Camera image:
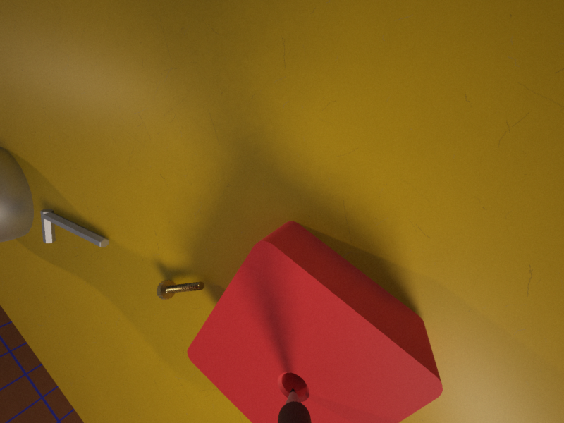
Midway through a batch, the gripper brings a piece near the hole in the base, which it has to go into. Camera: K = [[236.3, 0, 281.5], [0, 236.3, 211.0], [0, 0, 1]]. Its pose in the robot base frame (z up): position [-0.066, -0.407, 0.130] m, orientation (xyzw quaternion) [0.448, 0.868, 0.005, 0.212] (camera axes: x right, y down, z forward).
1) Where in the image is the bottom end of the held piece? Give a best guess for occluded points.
[292, 389]

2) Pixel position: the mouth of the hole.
[293, 387]

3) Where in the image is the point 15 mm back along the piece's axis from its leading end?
[293, 407]

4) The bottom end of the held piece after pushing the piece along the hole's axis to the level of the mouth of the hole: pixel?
[293, 389]

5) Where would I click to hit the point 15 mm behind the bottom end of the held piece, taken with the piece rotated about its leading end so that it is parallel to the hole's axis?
[281, 420]

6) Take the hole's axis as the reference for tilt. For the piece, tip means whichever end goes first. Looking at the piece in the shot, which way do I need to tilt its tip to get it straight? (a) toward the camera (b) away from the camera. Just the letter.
a

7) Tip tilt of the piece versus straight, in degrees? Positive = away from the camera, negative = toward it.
+31°

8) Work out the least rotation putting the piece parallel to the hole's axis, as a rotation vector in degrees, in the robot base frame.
[1, 32, 0]

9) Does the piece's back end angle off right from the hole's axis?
Yes

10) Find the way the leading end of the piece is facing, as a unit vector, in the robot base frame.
[0.54, -0.02, -0.84]

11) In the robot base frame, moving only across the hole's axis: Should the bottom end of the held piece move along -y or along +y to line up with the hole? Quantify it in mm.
1 mm -y
